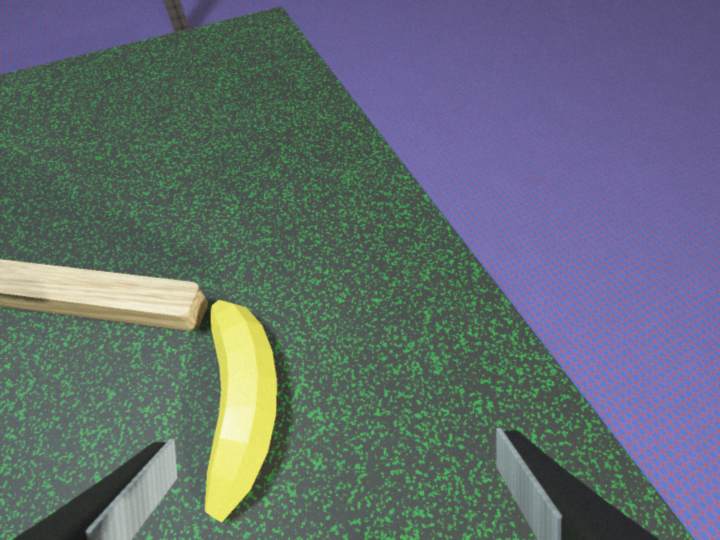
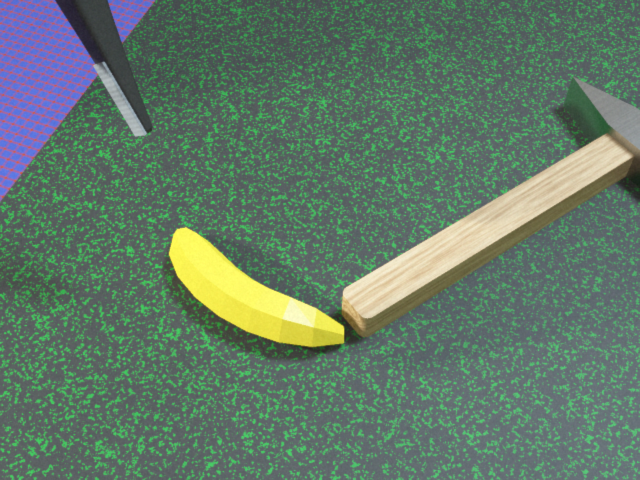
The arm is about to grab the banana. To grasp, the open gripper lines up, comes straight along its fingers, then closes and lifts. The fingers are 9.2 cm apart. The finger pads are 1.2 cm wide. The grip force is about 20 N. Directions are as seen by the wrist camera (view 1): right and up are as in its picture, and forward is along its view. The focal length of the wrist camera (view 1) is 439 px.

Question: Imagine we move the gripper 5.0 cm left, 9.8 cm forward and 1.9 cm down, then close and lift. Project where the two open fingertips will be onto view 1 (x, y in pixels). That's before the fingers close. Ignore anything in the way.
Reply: [157, 413] and [337, 407]

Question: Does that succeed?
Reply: Yes.
